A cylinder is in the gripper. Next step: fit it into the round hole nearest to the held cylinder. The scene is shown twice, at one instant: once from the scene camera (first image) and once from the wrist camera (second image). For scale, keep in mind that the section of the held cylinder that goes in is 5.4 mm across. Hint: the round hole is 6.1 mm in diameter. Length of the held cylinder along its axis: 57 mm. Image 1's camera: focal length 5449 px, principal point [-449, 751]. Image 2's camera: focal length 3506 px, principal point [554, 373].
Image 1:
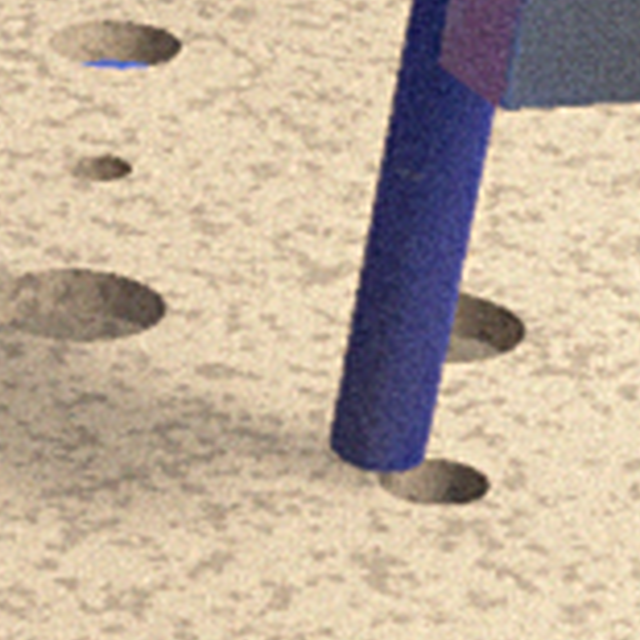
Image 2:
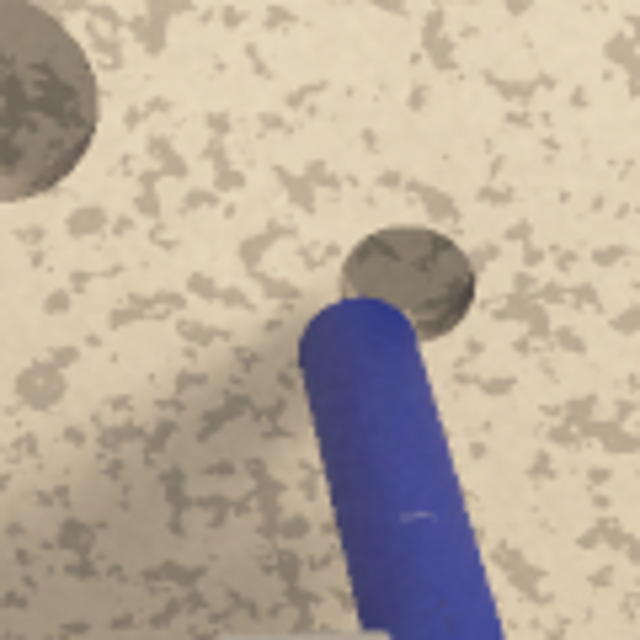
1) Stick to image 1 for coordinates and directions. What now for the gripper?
Swing the cylinder's tail end 5 degrees left and 8 degrees away from the camera, pivoting on its tip. Move the cylinder 3.2 mm right and 0.8 mm toward the camera. Then slide it straight in.
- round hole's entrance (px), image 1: [434, 481]
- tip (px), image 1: [377, 445]
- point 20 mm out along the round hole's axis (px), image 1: [463, 142]
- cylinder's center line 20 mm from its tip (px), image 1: [438, 131]
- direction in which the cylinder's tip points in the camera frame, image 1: [-0.07, 0.79, 0.61]
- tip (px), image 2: [357, 350]
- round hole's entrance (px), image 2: [407, 285]
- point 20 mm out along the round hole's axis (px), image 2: [395, 530]
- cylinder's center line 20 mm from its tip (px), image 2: [421, 591]
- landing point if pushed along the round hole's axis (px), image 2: [358, 332]
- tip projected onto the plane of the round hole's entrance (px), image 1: [375, 471]
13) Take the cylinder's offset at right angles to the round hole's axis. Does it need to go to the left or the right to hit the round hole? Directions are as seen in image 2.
right
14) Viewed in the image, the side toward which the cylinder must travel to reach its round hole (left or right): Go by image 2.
Right
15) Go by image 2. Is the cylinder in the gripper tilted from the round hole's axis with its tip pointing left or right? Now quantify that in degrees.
left, 9 degrees
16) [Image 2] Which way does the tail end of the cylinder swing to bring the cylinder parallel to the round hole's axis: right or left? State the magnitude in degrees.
left, 9 degrees
